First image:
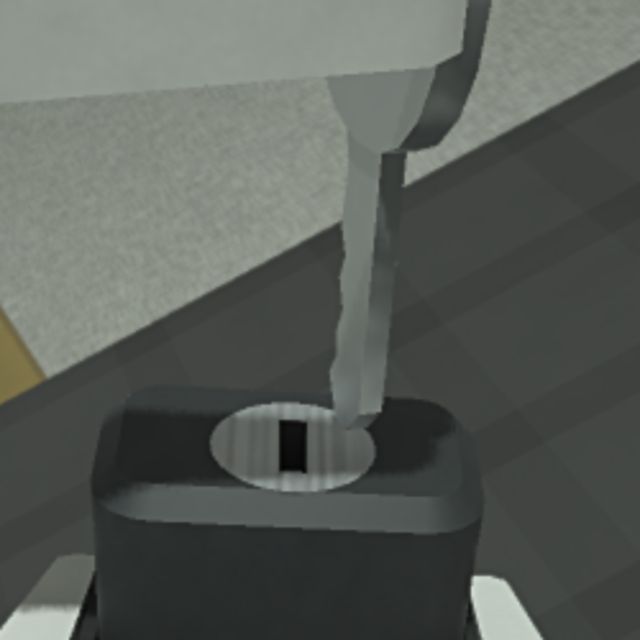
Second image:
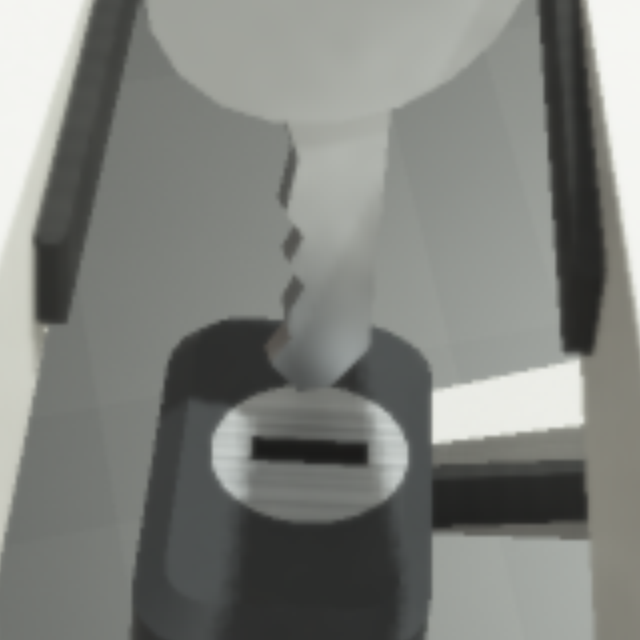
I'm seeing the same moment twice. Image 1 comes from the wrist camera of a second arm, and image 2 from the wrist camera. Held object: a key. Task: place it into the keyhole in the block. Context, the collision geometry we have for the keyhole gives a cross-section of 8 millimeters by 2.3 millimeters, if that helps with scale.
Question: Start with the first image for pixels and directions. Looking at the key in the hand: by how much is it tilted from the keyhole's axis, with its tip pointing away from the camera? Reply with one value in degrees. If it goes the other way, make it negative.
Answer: 0
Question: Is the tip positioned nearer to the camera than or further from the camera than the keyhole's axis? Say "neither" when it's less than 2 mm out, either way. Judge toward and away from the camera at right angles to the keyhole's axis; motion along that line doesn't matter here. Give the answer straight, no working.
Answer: neither
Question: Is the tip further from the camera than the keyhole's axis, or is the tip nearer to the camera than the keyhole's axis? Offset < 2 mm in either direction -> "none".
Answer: none
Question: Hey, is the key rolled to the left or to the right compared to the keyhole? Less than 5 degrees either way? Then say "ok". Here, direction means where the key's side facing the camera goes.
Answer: Right
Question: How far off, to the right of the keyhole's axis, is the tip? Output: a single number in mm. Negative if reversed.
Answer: +4.6
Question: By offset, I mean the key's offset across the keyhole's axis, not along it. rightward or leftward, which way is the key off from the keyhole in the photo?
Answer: rightward
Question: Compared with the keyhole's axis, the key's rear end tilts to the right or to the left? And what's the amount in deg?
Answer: 0 degrees
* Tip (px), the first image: (350, 421)
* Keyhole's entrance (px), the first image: (293, 446)
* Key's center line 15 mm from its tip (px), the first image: (365, 248)
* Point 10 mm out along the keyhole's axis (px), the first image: (299, 336)
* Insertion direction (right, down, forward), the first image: [-0.09, 0.76, 0.65]
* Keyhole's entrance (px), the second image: (310, 451)
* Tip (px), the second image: (310, 380)
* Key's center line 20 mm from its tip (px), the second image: (327, 149)
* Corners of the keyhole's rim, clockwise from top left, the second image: (252, 437), (368, 443), (367, 466), (250, 460)
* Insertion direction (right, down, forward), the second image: [-0.11, 0.85, 0.52]
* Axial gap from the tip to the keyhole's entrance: 2.4 mm
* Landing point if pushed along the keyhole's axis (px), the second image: (308, 406)
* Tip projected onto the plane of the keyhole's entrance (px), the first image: (348, 446)
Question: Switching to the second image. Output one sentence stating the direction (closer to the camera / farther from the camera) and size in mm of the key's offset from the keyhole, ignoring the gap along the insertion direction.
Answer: The key is 4.6 mm farther from the camera.
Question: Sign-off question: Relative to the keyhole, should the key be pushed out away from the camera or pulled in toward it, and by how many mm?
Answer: In toward the camera, 4.6 mm
